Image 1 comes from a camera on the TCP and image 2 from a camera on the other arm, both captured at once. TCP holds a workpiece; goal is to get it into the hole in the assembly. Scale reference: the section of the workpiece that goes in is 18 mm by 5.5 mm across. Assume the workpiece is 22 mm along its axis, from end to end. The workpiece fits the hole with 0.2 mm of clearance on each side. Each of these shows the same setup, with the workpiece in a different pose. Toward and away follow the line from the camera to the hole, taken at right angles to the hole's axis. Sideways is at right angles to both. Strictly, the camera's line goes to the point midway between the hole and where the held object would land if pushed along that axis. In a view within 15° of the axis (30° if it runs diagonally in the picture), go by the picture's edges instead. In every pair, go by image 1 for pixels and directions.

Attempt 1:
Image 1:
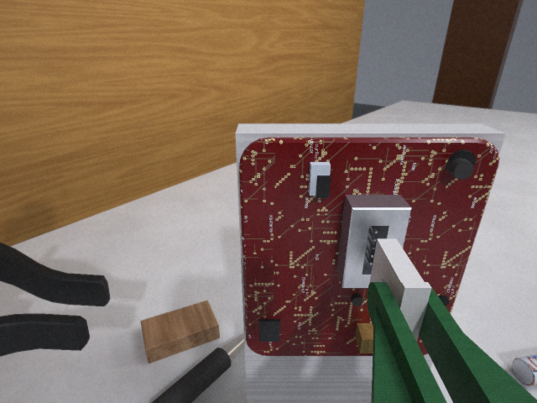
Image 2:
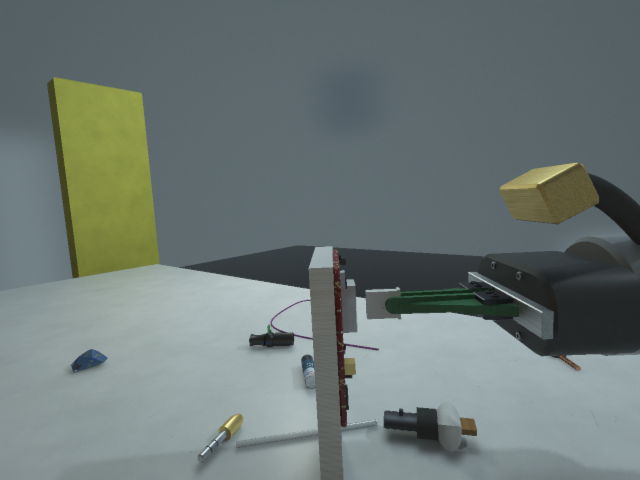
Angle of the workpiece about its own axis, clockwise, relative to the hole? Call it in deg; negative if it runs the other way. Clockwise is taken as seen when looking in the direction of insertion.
0
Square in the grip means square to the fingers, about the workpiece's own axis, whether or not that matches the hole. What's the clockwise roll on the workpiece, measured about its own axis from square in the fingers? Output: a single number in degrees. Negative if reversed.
0
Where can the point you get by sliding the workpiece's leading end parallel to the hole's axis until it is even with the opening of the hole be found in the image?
(374, 251)

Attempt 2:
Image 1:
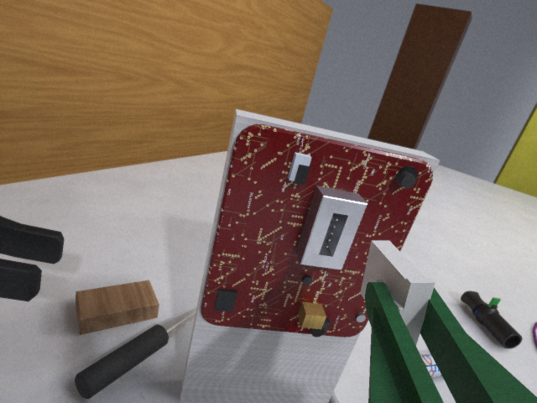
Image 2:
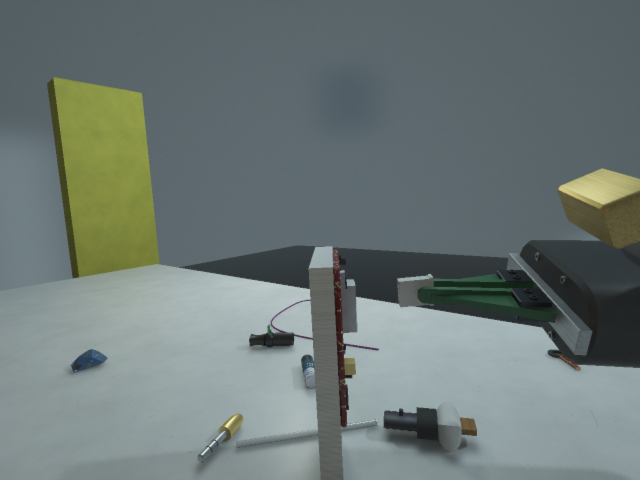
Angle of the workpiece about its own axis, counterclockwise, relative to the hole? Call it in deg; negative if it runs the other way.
9
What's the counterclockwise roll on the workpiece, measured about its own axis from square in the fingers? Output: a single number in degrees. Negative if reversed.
-4
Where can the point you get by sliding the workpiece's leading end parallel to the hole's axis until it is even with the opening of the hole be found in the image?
(343, 222)

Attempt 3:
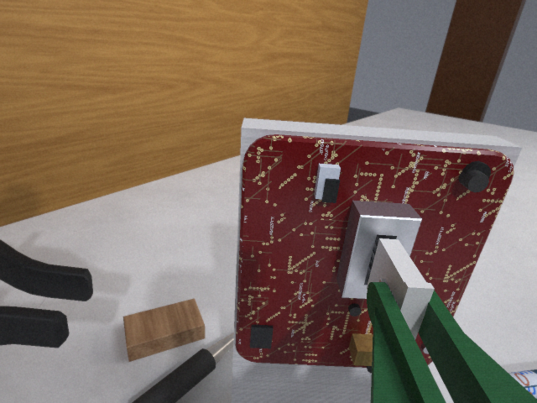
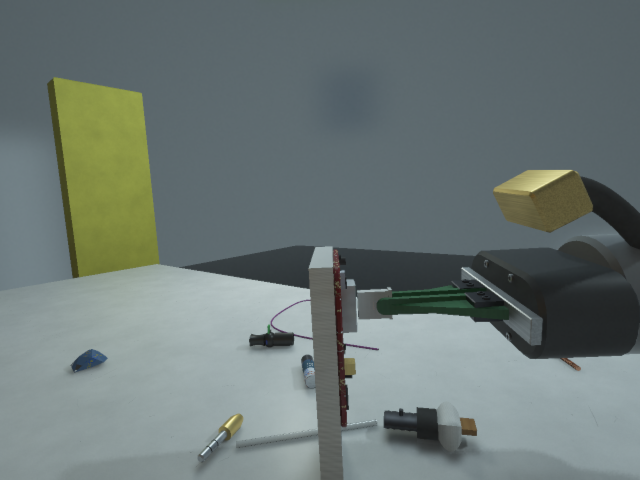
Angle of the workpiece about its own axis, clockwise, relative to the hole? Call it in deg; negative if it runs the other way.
0
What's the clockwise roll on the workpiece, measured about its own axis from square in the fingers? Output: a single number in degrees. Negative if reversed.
4
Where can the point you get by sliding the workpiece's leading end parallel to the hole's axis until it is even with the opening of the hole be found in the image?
(380, 261)

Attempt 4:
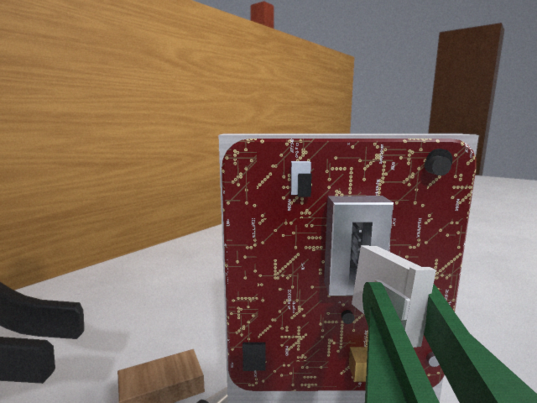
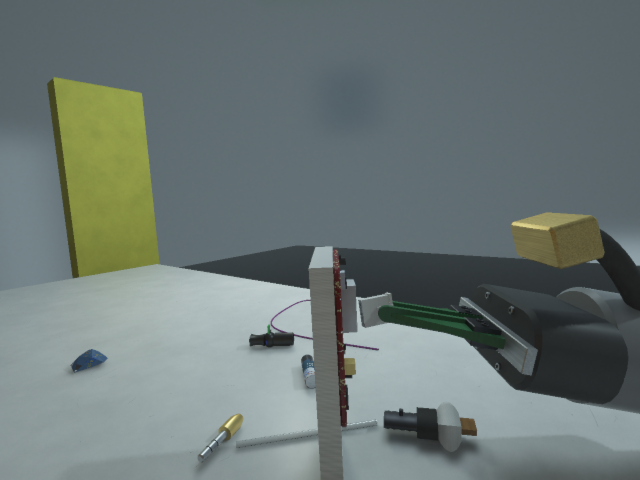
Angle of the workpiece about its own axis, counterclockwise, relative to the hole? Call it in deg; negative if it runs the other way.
-7
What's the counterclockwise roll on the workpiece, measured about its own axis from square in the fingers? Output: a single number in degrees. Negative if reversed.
-7
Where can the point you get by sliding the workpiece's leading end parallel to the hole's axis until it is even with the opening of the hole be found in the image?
(360, 269)

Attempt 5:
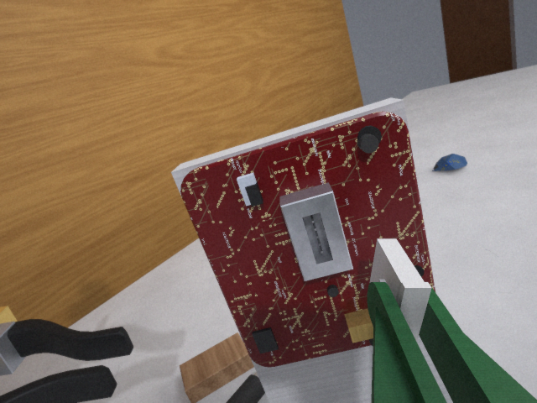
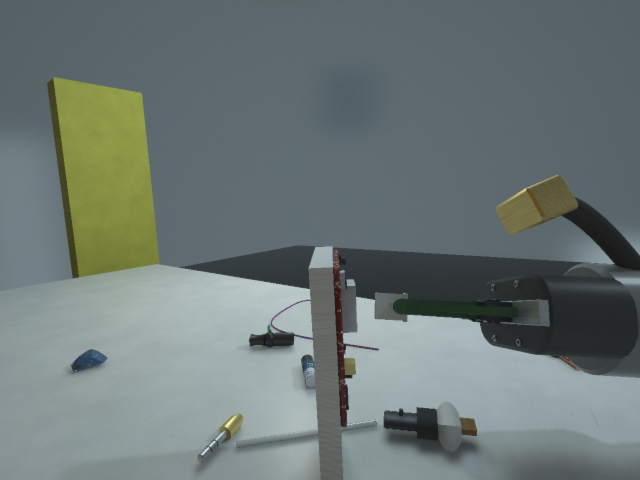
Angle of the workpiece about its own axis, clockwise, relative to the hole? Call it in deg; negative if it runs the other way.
18
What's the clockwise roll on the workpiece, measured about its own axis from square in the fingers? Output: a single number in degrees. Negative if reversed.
0
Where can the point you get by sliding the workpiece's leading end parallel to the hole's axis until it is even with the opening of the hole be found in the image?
(368, 242)
